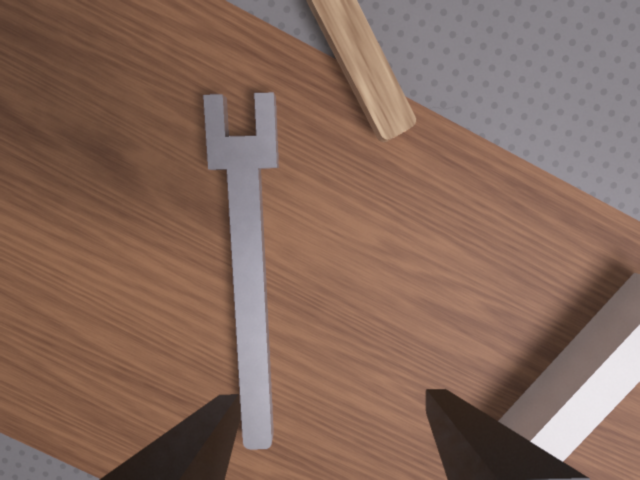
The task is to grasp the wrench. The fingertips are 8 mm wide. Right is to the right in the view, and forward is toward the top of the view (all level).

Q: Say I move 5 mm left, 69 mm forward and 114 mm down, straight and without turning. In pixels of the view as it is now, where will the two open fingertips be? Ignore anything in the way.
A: [268, 180] and [371, 176]

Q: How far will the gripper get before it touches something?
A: All the way
